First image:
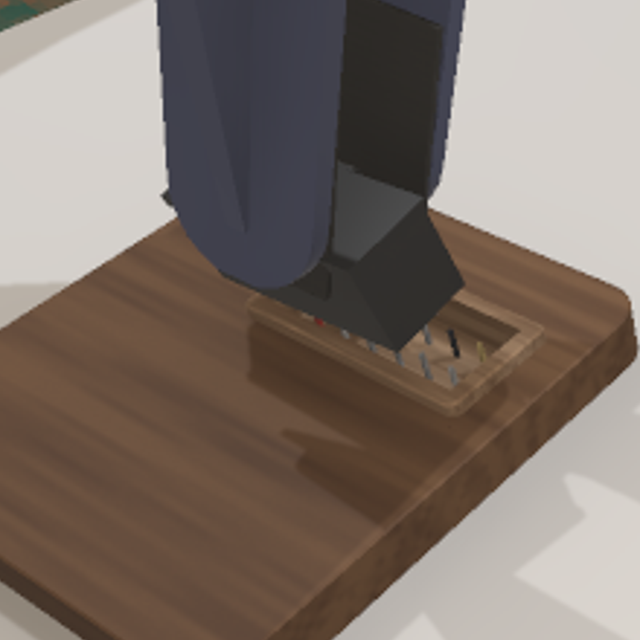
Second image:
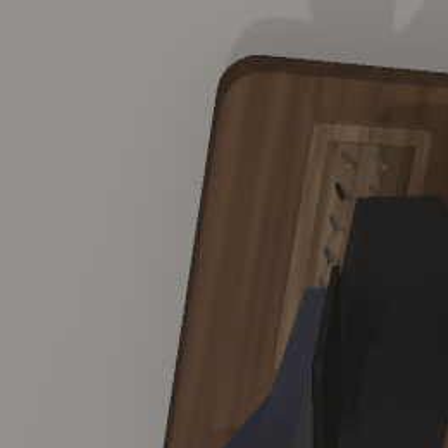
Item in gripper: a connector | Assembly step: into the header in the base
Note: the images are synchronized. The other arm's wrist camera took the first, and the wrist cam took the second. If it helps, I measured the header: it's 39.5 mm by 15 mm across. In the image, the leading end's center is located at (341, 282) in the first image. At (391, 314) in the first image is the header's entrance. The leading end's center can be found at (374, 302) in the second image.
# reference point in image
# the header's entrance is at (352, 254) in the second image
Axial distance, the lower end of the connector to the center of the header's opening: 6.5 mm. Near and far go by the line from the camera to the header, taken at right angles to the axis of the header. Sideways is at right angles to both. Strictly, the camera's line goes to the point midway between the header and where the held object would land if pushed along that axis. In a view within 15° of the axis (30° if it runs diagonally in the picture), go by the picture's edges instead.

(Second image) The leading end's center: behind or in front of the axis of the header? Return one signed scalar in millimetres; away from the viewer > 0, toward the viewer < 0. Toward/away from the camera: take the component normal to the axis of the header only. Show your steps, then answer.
The second image: leading end at (374, 302), header at (352, 254)
The first image: leading end at (341, 282), header at (391, 314)
Let g be the gap along the axis, d the offset away from the second image's camera, and s the offset to the right in the second image
s ≈ 0.5 mm
In the second image it looks 8.3 mm out along the axis: 0.52 g + 0.85 d = 8.3
In the first image it looks 6.5 mm out along the axis: 0.79 g + 0.29 d - 0.54 s = 6.5
Solving: g = 6.4 mm, d = 5.8 mm
=> 5.8
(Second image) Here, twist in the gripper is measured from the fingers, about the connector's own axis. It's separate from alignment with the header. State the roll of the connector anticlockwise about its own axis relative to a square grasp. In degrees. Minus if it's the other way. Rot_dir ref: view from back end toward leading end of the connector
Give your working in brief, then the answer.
Across its leading end, its midline runs from (333, 305) to (414, 299)
Square in the fingers, that would run from (332, 314) to (415, 290)
So it's rolled about 13° clockwise
=> -13
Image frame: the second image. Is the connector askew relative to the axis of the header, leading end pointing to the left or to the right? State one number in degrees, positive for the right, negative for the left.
-7
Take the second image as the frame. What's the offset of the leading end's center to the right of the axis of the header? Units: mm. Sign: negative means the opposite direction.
0.5
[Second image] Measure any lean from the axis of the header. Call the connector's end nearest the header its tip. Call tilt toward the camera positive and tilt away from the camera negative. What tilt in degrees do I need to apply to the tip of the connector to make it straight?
-8°
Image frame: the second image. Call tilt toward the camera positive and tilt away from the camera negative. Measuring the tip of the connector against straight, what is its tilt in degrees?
+8°
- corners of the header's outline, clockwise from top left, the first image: (265, 298), (338, 246), (521, 330), (450, 389)
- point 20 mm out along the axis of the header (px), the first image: (357, 207)
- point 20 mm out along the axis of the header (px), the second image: (378, 322)
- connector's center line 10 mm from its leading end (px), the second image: (398, 342)
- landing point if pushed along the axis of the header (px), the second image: (366, 281)
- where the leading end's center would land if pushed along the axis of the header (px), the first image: (353, 315)
